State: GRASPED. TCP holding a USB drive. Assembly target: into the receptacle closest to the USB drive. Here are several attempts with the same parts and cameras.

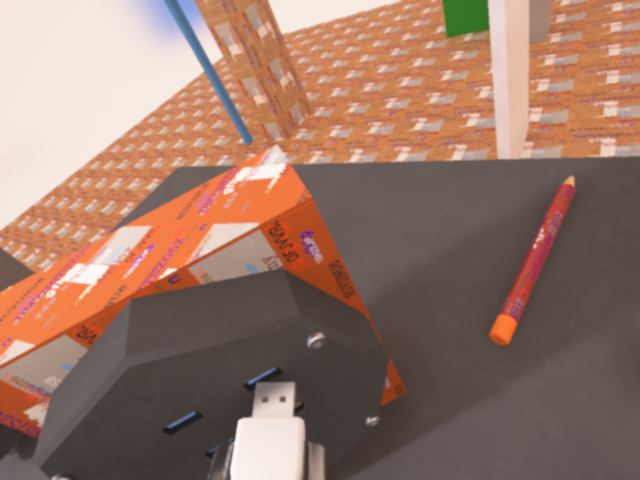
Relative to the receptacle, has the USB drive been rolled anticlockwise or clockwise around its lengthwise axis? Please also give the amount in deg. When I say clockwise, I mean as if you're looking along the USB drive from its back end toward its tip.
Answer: 19.5° clockwise
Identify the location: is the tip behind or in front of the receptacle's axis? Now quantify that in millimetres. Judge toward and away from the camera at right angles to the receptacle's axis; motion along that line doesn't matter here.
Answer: 0.3 mm behind
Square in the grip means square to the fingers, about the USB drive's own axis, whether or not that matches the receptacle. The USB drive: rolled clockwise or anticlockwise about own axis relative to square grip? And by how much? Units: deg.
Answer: 1.7° anticlockwise
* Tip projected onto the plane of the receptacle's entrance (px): (274,376)
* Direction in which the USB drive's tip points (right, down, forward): [0.00, -0.65, 0.76]

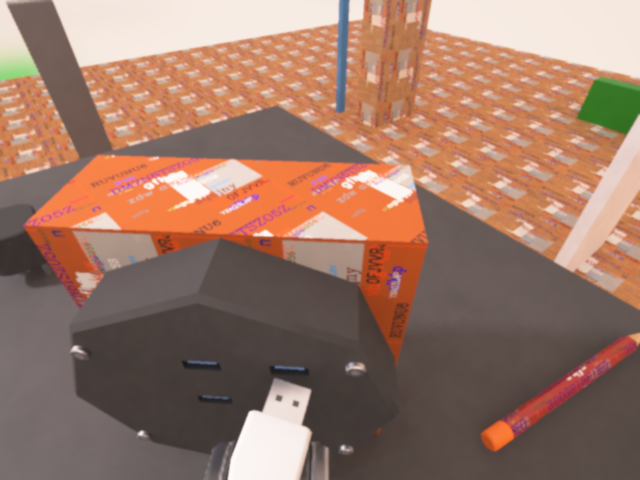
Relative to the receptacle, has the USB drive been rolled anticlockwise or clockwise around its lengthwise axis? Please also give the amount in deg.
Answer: 8.8° clockwise
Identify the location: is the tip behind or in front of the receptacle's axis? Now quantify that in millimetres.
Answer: 0.2 mm in front
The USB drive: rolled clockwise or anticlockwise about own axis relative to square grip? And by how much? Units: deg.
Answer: 8.6° clockwise
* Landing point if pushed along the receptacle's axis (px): (294,371)
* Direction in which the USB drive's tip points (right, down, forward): [0.25, -0.65, 0.72]

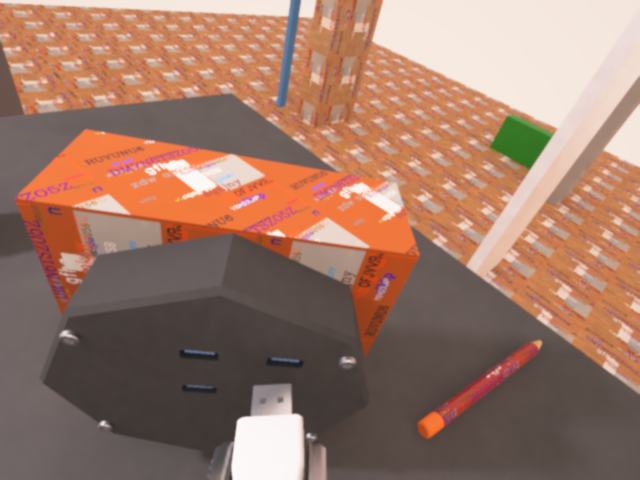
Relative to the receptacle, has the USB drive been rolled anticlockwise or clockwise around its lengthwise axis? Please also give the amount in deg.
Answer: 11.9° anticlockwise
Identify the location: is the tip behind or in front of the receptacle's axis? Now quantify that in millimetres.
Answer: 3.0 mm in front
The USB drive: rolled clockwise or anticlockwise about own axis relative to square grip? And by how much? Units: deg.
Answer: 0.3° anticlockwise
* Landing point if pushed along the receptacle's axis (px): (275,358)
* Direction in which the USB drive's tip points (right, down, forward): [-0.06, -0.55, 0.83]

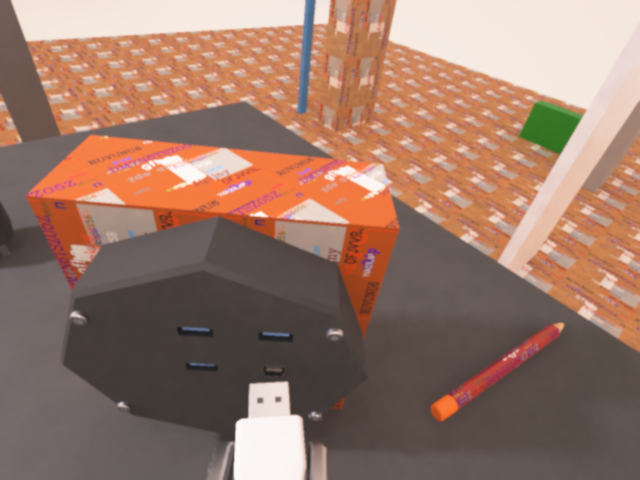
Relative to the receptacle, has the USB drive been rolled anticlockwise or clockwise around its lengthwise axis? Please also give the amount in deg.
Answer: 0.3° clockwise
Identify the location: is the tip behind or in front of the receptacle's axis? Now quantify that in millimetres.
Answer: 4.4 mm in front
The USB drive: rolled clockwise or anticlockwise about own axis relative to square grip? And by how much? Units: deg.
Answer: 6.6° clockwise
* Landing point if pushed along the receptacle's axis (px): (275,330)
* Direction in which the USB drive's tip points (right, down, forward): [-0.12, -0.64, 0.76]

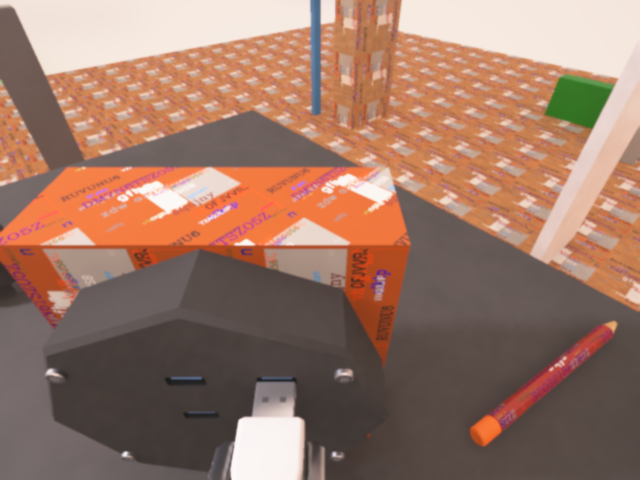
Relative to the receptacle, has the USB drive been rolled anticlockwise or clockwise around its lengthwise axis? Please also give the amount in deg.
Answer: 0.0°
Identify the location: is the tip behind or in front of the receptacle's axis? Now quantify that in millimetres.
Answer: 0.0 mm
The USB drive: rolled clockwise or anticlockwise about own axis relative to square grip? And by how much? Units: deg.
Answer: 0.0°
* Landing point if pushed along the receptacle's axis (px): (276,381)
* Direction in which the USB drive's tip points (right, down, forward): [0.00, -0.65, 0.76]

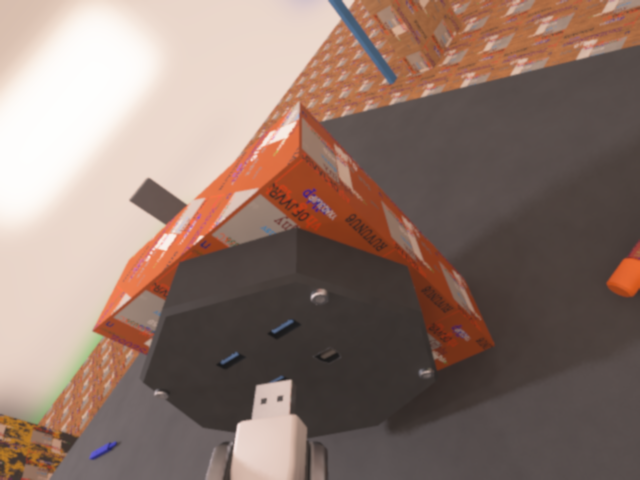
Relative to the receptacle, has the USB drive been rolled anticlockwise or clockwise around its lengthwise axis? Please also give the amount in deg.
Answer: 23.9° clockwise
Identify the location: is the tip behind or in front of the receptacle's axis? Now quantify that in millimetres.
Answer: 2.0 mm behind
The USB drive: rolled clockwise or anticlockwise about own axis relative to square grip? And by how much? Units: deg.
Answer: 17.6° anticlockwise
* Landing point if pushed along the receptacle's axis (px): (279,332)
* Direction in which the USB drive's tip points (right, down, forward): [0.00, -0.65, 0.76]
